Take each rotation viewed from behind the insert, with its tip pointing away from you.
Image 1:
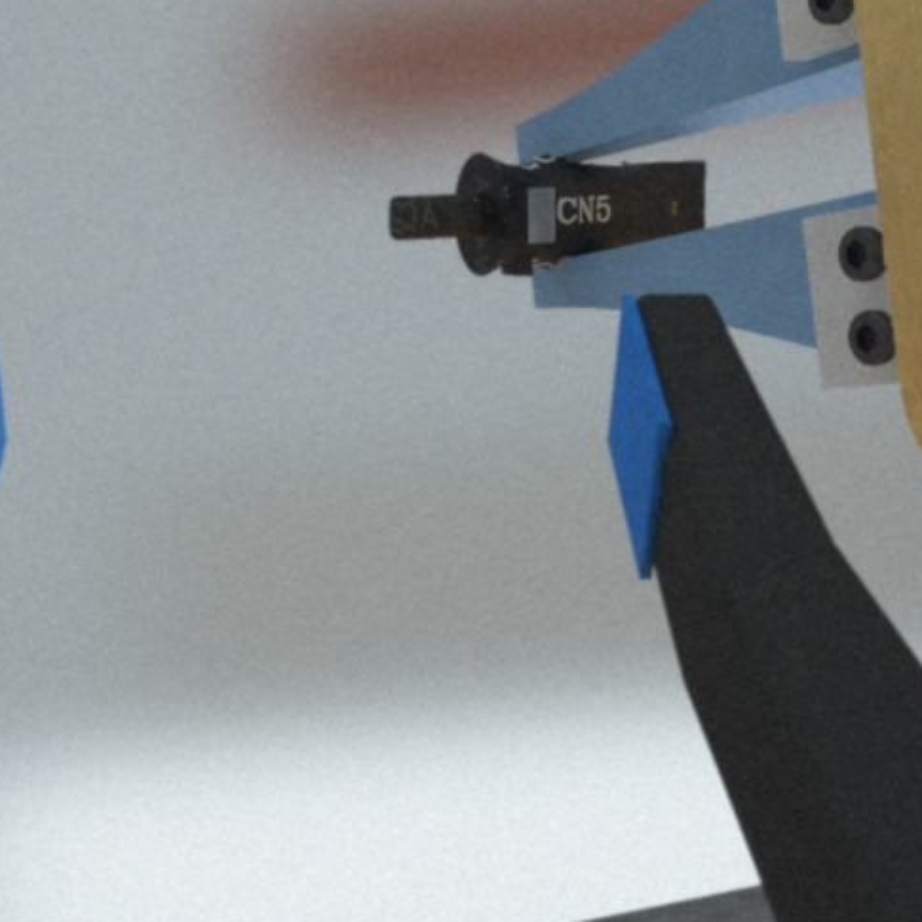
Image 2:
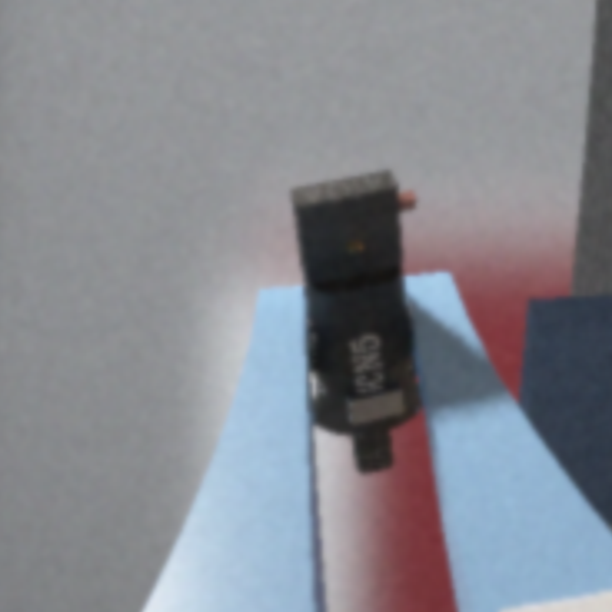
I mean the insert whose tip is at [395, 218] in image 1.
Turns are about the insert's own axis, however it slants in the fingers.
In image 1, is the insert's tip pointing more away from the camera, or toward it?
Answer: Toward
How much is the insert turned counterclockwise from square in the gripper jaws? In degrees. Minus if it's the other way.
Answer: 11
